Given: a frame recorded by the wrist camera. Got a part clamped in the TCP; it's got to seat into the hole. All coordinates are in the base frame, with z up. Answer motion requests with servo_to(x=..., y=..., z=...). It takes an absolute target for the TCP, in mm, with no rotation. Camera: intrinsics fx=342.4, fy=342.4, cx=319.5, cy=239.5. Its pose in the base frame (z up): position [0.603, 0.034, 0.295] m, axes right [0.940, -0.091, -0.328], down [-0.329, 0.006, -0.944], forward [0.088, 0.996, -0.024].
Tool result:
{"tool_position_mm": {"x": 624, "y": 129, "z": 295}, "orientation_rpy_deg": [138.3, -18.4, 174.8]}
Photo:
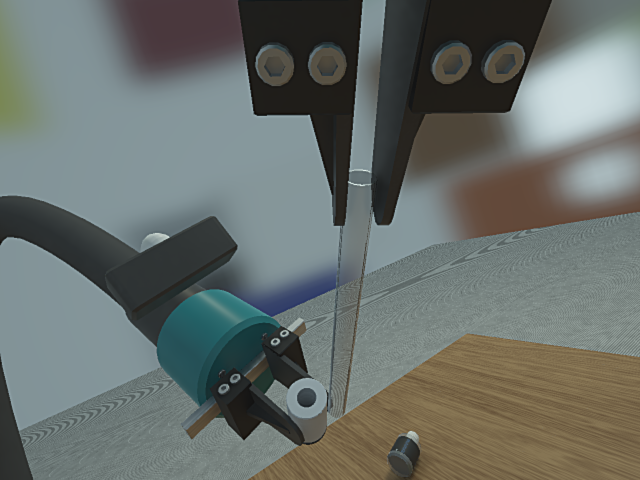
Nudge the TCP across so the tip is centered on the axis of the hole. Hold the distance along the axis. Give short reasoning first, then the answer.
Now at {"x": 624, "y": 129, "z": 295}
Move by {"x": -13, "y": 6, "z": 8}
x: 624 - 13 = 611
y: 129 + 6 = 135
z: 295 + 8 = 303
Answer: servo_to(x=611, y=135, z=303)
